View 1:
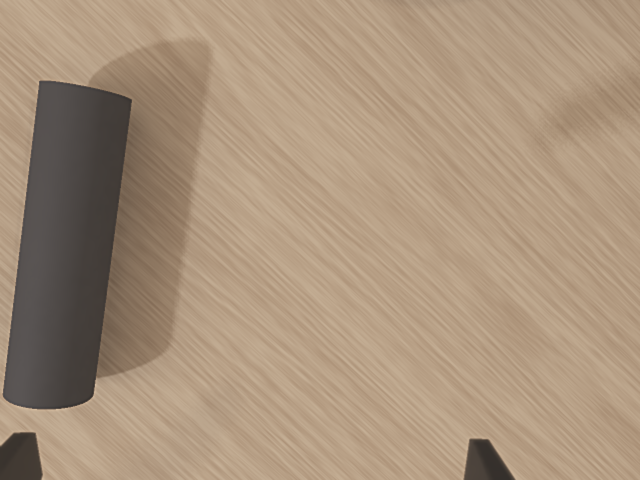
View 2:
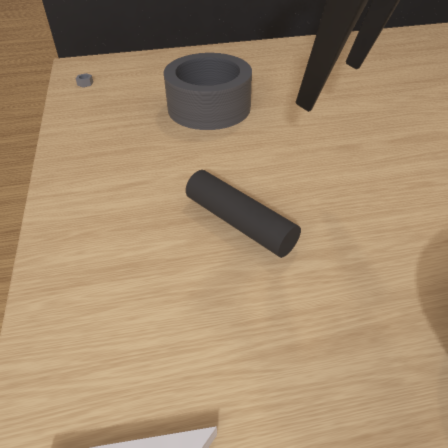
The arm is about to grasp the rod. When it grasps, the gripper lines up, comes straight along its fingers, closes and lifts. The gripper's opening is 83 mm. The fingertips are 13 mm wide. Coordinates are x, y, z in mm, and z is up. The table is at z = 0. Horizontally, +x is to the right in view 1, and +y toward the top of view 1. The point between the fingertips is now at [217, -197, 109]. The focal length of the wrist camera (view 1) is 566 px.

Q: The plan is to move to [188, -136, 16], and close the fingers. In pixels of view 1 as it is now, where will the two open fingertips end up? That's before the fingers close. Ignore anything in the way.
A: [75, 163] and [313, 169]

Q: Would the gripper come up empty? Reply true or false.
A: true

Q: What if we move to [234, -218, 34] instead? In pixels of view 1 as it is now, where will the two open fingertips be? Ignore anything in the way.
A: [202, 410] and [452, 414]

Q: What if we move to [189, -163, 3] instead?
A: [95, 235] and [316, 240]
